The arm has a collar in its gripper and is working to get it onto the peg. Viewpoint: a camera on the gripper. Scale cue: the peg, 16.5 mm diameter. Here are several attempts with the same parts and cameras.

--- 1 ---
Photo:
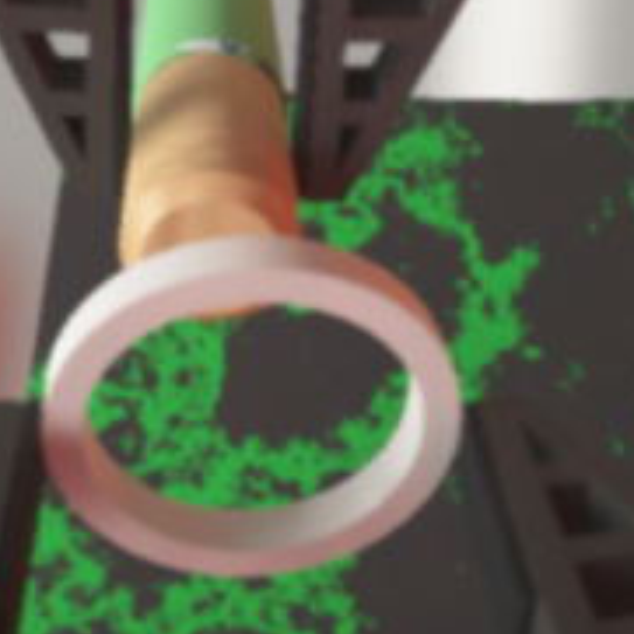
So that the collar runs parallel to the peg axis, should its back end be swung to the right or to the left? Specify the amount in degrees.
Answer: left, 2 degrees
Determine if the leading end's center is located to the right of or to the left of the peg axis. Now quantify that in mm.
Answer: right, 2.8 mm
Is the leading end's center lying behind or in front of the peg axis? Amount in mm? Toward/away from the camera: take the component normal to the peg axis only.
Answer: behind, 5.4 mm
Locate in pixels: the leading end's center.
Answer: (248, 395)

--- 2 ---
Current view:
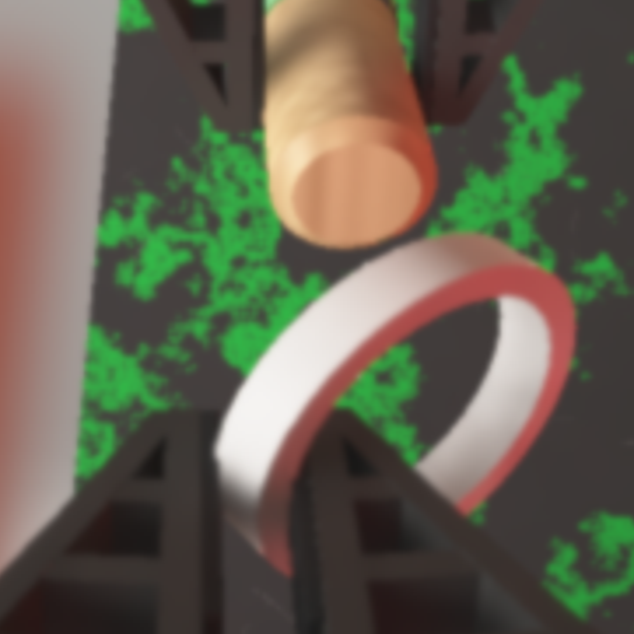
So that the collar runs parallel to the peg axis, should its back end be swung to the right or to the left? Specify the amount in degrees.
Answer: left, 32 degrees
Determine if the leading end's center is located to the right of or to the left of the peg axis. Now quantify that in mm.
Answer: left, 0.8 mm
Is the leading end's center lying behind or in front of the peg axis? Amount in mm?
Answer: behind, 1.7 mm
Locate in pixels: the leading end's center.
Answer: (381, 394)
